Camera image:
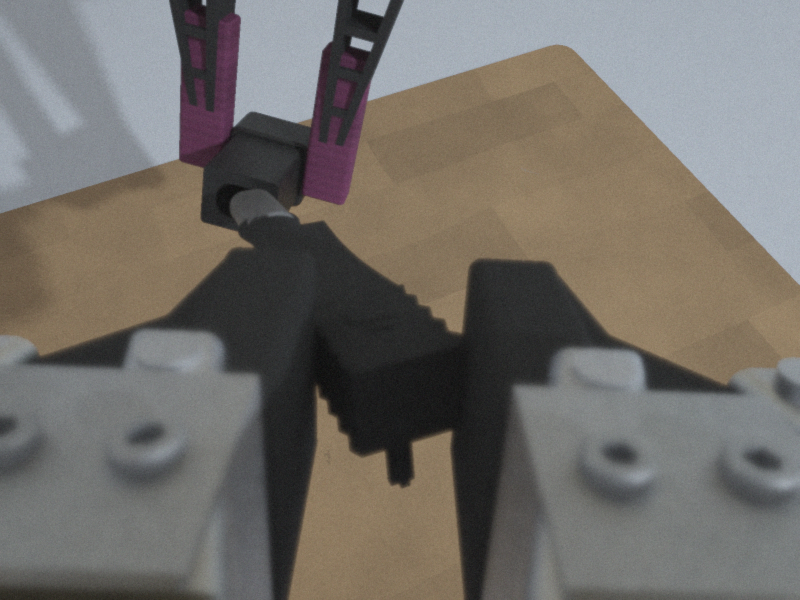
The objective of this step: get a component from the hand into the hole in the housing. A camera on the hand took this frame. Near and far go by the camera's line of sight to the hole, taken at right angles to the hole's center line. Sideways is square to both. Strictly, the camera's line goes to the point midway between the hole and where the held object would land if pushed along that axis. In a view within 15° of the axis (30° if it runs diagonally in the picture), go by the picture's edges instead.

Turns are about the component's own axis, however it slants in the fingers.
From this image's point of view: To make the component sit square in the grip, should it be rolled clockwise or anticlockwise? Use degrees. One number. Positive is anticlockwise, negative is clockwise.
-7
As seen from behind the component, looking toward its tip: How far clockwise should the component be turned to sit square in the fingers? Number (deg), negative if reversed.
7
